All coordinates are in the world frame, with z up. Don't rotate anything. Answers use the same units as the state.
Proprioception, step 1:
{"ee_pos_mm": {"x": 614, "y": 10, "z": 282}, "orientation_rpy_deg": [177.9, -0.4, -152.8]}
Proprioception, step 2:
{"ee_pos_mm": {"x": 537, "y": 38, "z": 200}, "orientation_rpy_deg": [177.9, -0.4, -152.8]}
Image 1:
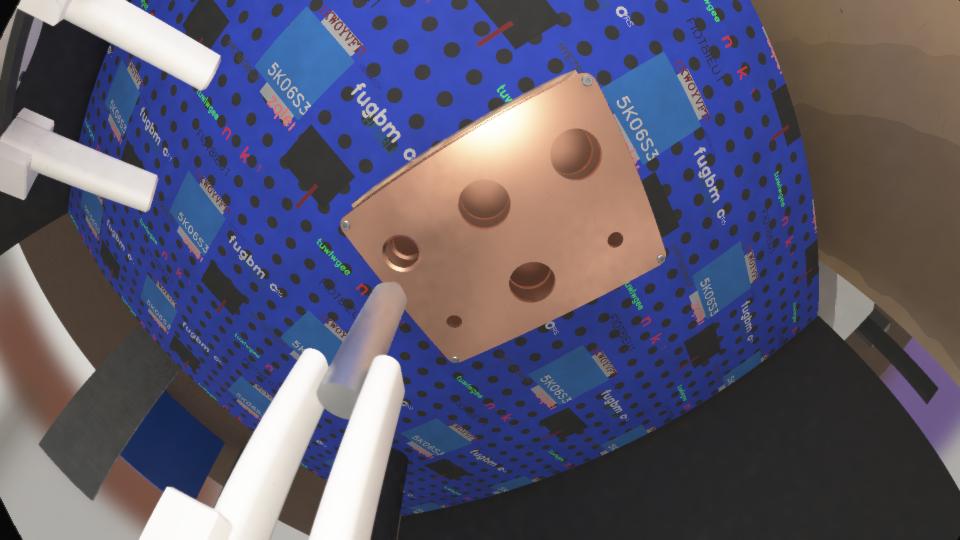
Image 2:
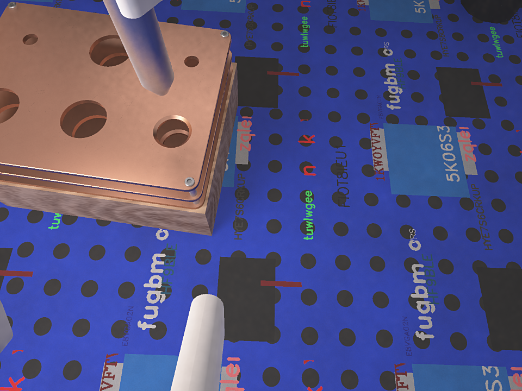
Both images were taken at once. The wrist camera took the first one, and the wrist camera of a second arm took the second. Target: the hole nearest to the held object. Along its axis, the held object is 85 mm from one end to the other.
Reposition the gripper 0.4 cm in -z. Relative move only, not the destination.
{"x": 0, "y": 0, "z": -4}

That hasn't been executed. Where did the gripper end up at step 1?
{"x": 614, "y": 10, "z": 282}

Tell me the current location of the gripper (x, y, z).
{"x": 537, "y": 38, "z": 200}

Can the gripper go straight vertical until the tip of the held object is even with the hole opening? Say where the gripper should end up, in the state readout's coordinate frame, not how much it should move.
{"x": 537, "y": 38, "z": 164}
